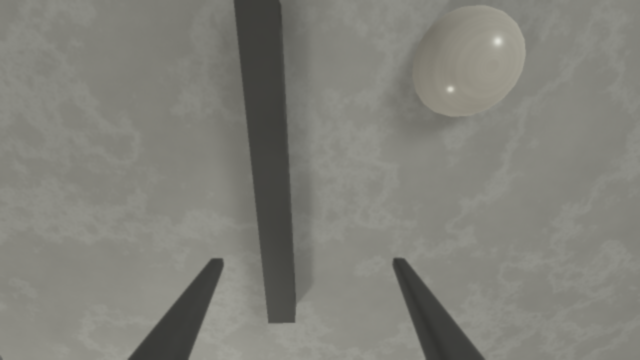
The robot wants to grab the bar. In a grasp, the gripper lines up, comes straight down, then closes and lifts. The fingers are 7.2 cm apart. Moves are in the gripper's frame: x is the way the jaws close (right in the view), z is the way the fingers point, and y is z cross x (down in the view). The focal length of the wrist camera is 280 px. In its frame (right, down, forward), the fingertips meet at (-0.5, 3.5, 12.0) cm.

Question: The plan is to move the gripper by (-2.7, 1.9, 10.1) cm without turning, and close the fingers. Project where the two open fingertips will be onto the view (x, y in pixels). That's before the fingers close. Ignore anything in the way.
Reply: (228, 195) and (320, 196)

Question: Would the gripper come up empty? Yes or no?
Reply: No
